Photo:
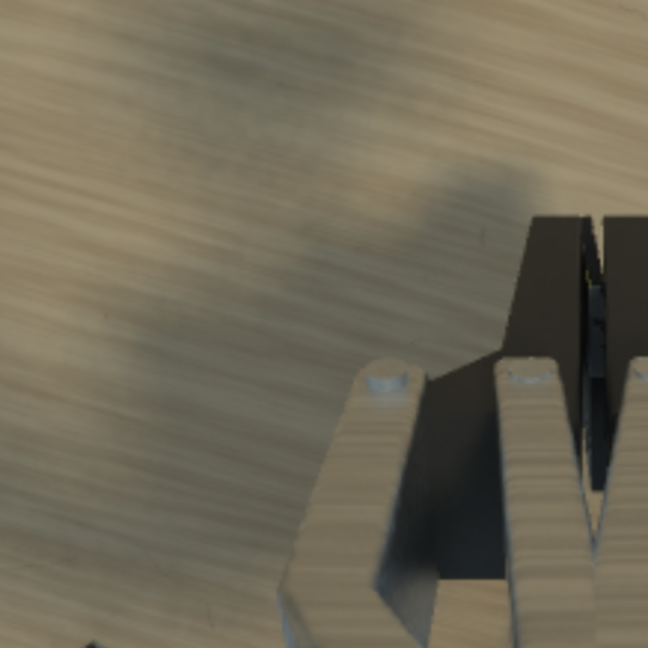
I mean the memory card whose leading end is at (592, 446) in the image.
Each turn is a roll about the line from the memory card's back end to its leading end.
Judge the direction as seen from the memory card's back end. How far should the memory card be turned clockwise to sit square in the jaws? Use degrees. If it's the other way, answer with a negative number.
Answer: 4
